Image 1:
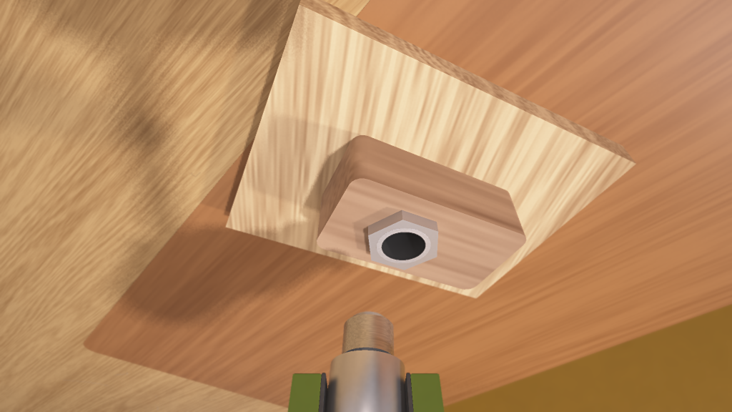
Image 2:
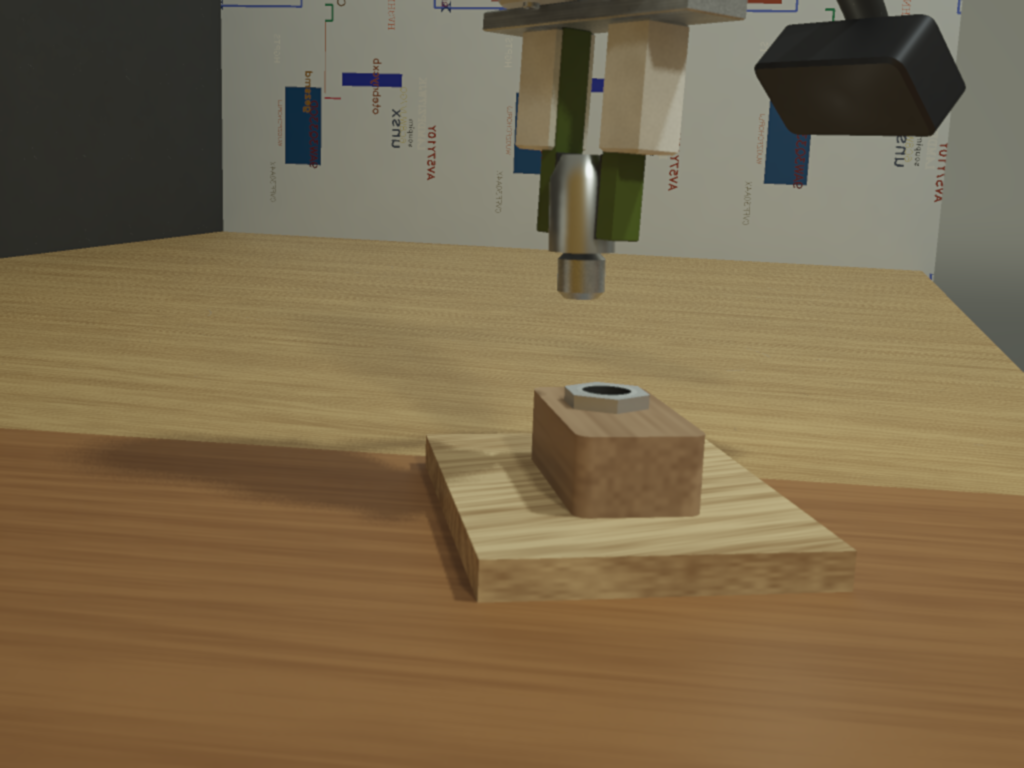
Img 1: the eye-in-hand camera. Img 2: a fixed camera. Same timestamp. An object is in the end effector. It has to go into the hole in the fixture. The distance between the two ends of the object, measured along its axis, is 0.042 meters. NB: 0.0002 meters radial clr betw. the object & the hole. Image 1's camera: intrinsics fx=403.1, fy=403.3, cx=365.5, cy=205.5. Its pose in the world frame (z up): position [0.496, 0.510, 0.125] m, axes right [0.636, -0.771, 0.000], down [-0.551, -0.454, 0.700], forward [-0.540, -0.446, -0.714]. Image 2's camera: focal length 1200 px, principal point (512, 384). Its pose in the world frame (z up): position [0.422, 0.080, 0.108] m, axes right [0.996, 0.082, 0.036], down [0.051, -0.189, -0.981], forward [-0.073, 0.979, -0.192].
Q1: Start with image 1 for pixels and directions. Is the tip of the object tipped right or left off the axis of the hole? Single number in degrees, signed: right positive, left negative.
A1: +2

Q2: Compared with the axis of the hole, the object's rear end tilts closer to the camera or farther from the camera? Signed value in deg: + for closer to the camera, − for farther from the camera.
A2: 0

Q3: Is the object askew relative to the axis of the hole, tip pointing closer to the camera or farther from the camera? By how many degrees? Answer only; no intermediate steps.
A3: 0°

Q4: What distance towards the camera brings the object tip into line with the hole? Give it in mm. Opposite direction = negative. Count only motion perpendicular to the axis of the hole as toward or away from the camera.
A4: +1
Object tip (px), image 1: (368, 320)
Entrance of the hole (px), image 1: (403, 246)
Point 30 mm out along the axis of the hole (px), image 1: (410, 328)
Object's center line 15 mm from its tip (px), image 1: (367, 371)
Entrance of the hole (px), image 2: (606, 390)
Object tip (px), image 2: (580, 298)
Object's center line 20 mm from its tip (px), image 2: (582, 231)
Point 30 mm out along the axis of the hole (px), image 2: (612, 290)
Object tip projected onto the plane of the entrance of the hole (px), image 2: (576, 383)
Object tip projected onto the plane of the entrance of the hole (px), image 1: (368, 250)
